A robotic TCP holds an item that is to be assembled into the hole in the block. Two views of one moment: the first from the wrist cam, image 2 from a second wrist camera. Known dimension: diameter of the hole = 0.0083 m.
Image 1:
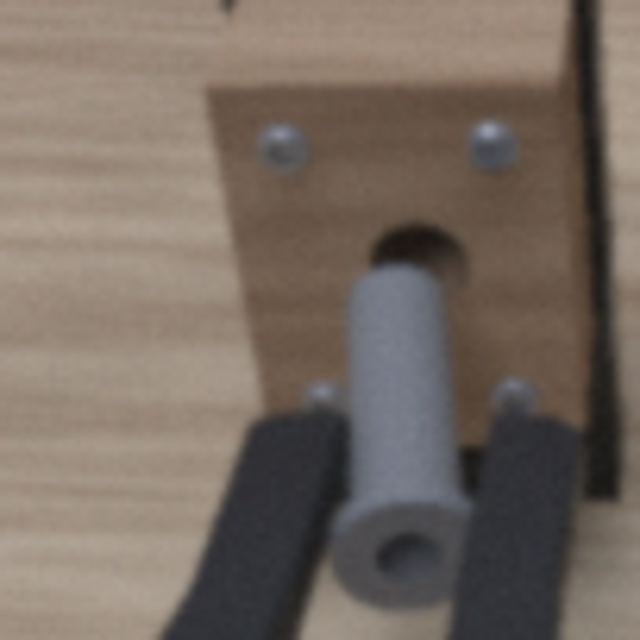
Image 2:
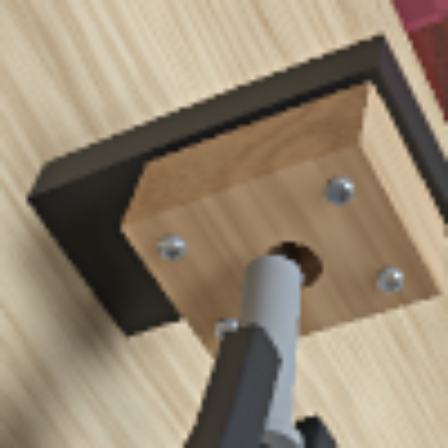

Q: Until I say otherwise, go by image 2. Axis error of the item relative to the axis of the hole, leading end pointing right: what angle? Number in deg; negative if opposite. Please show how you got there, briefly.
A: Leading end at x=272, y=275
10 mm back along its center line: x=267, y=331
If it were straight, that would be at x=261, y=323
The difference has a component of 7.4 px right
At about 7.62 px/mm, that's 7.4 / 7.62 = 1.0 mm
Its tail end leans asin(1.0 / 10) = 6° that way, so its leading end points left
=> -6
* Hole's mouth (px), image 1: x=420, y=264
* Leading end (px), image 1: x=396, y=305
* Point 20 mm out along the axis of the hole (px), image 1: x=389, y=425
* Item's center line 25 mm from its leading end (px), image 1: x=407, y=515
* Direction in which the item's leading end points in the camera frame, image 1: [-0.21, -0.57, 0.79]
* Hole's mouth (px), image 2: x=292, y=265
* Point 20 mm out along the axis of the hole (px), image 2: x=271, y=365
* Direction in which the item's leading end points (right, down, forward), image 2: [-0.08, -0.73, 0.68]
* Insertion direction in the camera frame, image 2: [-0.02, -0.63, 0.78]
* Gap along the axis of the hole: 3.3 mm
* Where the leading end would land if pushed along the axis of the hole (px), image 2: x=276, y=260
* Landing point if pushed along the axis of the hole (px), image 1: x=401, y=281
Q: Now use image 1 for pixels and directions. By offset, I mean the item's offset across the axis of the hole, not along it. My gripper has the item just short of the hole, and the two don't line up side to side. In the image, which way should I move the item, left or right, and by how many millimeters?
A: Right, 1.2 mm
